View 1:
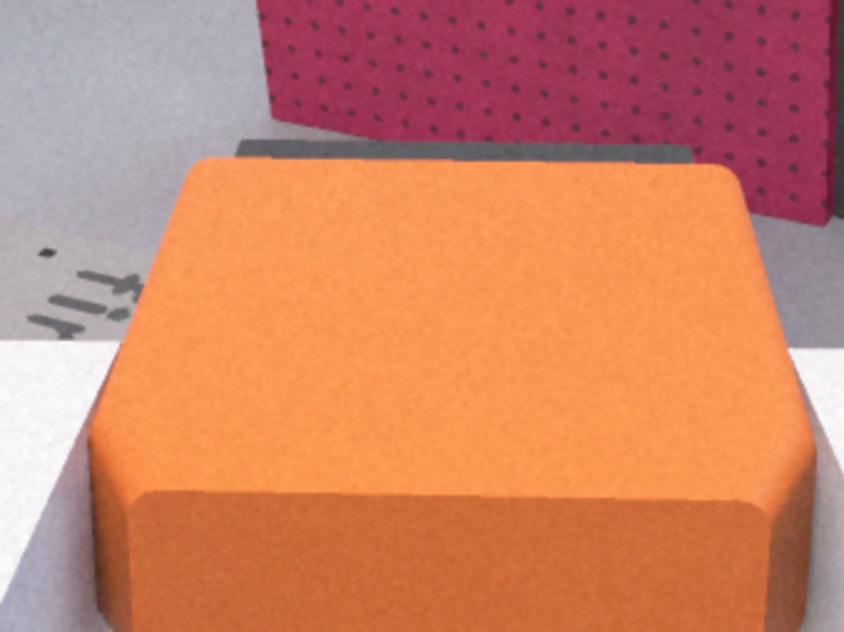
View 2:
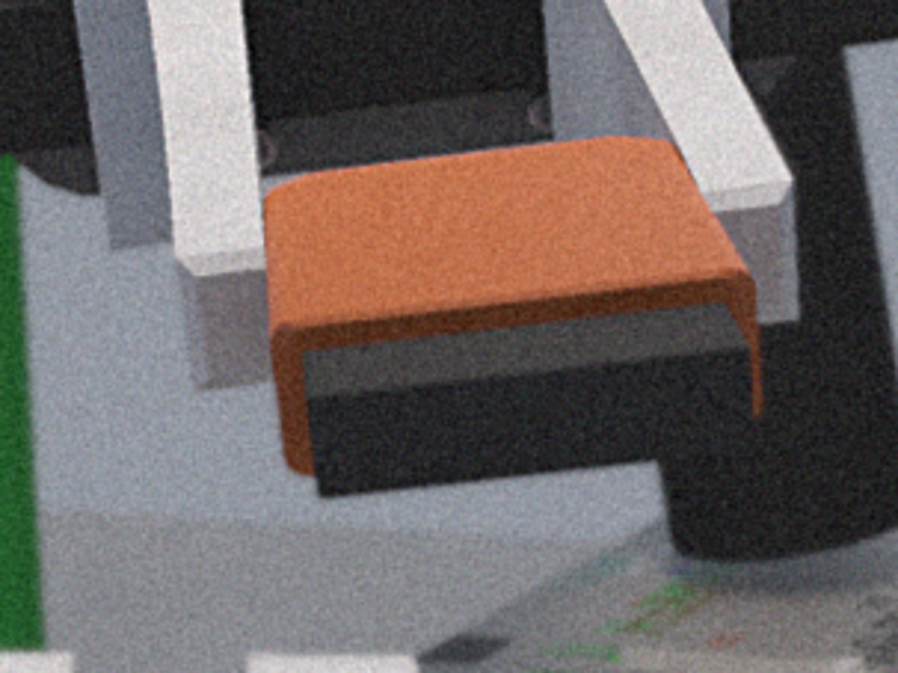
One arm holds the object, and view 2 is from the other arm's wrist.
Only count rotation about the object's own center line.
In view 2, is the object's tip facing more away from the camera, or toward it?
toward
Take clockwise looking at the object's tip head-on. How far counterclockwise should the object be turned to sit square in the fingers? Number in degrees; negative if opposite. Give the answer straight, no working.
0
